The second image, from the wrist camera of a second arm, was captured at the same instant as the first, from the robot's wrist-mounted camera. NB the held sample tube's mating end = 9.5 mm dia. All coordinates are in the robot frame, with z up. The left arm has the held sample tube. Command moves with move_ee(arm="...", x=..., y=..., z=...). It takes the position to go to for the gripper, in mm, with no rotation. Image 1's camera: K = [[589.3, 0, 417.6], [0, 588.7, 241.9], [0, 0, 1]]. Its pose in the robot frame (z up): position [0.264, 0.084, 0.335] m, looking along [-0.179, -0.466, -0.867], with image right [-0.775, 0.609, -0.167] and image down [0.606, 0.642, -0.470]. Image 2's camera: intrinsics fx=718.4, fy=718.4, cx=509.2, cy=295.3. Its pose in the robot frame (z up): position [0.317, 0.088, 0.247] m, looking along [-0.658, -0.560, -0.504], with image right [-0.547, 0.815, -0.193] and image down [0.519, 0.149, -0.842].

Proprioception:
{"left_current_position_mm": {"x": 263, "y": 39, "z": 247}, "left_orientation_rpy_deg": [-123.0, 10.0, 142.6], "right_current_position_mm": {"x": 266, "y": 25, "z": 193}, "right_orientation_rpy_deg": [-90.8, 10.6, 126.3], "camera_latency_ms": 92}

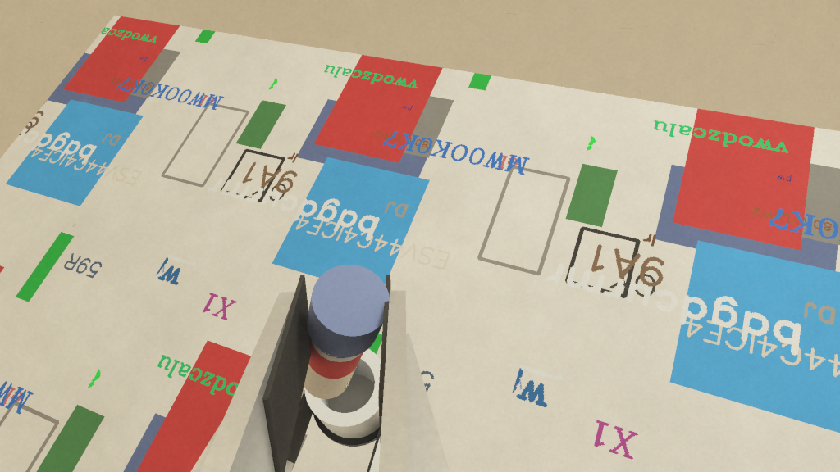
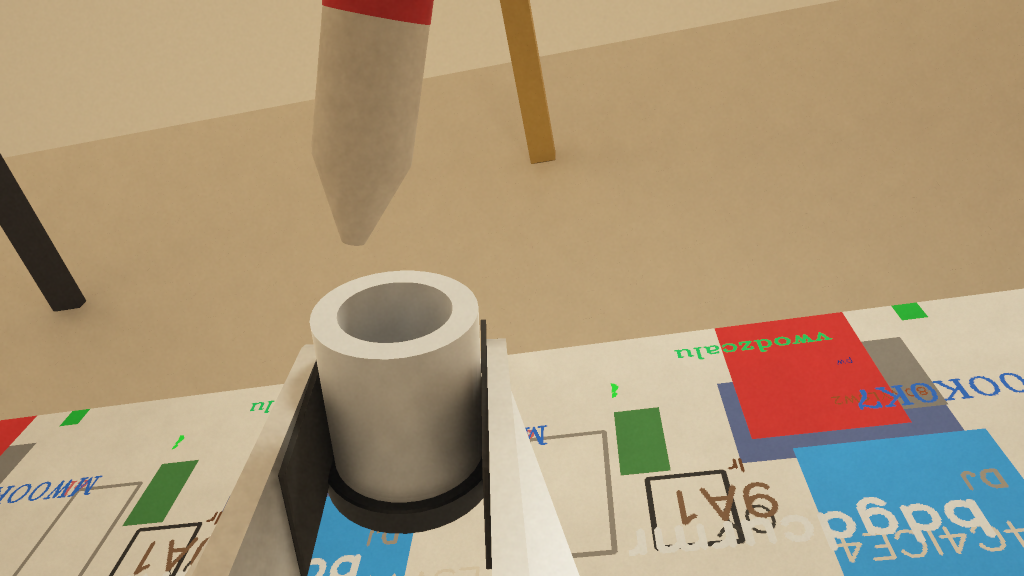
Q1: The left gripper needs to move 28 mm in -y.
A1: move_ee(arm="left", x=263, y=11, z=247)
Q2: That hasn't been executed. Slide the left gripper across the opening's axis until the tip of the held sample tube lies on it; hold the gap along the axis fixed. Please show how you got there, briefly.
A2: Now at {"x": 263, "y": 39, "z": 247}
Move by {"x": -5, "y": 0, "z": 0}
x: 263 - 5 = 258
y: 39 + 0 = 39
z: 247 + 0 = 247
=> move_ee(arm="left", x=258, y=39, z=247)
